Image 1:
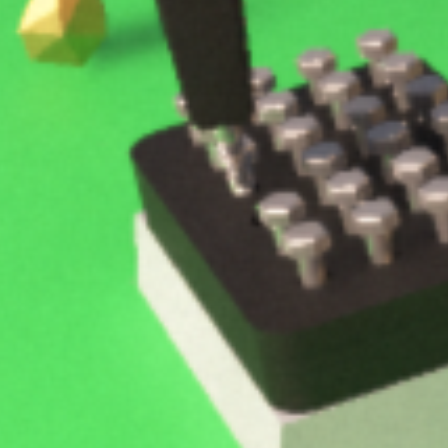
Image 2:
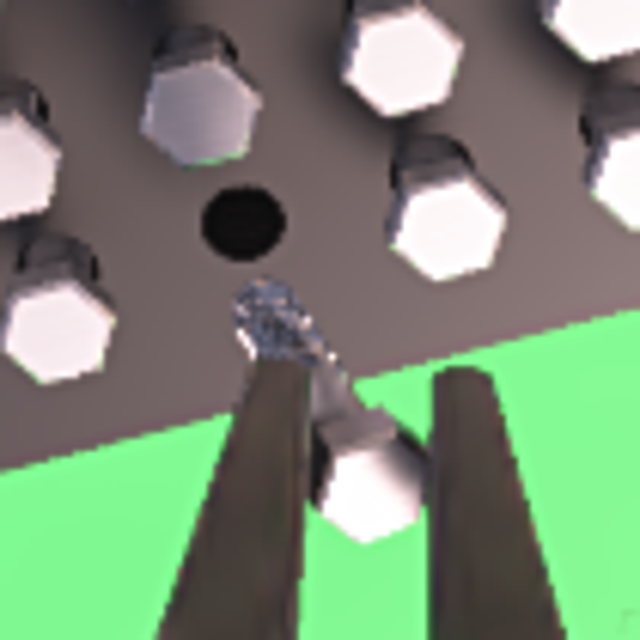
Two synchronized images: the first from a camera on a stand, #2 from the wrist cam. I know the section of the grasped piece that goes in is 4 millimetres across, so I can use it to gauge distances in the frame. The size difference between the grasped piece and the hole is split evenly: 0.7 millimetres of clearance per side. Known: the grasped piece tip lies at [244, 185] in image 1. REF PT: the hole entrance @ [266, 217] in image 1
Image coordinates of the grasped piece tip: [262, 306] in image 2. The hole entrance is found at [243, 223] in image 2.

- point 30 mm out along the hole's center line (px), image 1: [227, 45]
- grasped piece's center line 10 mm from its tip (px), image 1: [229, 137]
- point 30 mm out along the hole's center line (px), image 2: [275, 474]
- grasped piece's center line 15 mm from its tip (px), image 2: [345, 436]
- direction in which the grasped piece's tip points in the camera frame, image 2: [-0.24, -0.36, 0.90]
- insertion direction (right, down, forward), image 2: [0.00, -0.34, 0.94]
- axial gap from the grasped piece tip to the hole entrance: 6.8 mm
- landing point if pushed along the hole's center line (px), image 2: [255, 256]
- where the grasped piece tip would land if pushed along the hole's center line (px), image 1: [252, 222]
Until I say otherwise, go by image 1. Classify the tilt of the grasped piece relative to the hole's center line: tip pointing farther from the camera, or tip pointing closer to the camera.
farther
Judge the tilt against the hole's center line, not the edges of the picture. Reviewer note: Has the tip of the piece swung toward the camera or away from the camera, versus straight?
The tip has swung 14° away from the camera.
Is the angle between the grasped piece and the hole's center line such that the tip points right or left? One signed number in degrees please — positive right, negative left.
3
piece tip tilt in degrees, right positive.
3
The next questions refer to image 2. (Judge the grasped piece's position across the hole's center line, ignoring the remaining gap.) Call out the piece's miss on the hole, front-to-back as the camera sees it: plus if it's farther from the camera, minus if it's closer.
+2.3 mm
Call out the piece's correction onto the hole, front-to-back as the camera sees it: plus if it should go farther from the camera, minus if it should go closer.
-2.3 mm
